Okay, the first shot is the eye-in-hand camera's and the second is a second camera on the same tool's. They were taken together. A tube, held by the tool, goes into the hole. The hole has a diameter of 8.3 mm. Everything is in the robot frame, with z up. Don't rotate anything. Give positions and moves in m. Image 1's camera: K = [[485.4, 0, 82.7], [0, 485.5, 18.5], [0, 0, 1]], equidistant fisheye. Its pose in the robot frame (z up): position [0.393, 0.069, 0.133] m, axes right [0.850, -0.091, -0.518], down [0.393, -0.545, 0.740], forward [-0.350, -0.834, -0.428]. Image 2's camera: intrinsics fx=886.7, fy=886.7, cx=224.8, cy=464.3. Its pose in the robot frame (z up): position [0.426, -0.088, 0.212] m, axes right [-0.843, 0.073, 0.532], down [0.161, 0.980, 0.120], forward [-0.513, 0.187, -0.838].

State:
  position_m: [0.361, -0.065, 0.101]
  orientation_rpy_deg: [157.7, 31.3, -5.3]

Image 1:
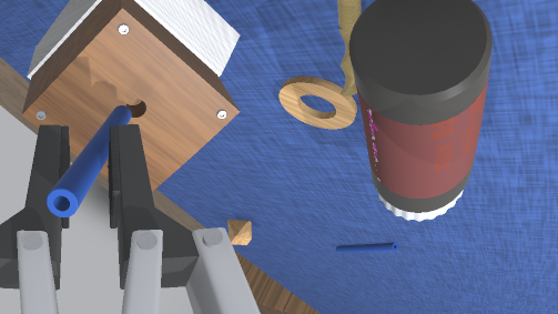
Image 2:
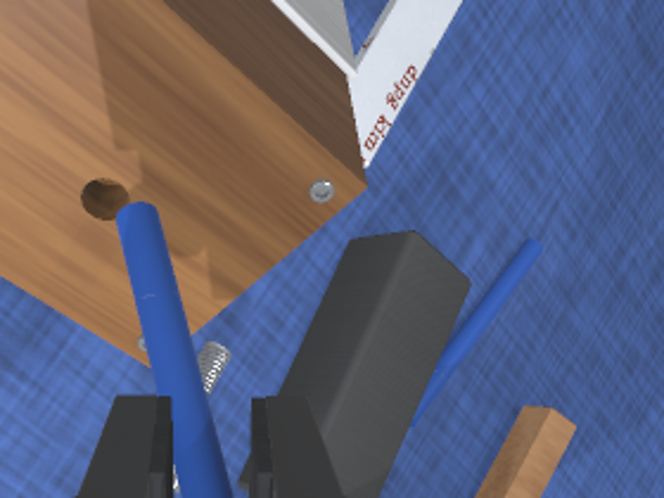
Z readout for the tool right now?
0.101 m
